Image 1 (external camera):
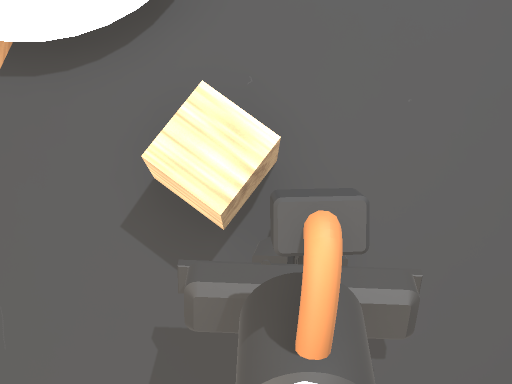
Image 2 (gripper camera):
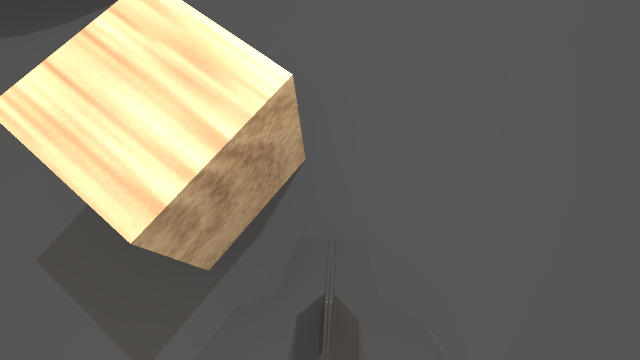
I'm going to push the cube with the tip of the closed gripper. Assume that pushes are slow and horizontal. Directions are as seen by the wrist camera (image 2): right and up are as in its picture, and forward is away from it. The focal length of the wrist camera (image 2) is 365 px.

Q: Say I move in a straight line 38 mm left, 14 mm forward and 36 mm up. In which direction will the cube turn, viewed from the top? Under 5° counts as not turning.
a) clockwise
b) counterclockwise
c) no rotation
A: b

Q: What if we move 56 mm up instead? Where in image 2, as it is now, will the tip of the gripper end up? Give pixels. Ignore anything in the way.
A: [330, 86]

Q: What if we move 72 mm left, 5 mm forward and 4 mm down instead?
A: [109, 276]

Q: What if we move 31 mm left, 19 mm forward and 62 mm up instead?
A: [243, 82]

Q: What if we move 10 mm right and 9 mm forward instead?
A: [360, 259]

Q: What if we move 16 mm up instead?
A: [330, 216]

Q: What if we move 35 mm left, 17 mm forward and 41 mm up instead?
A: [230, 141]
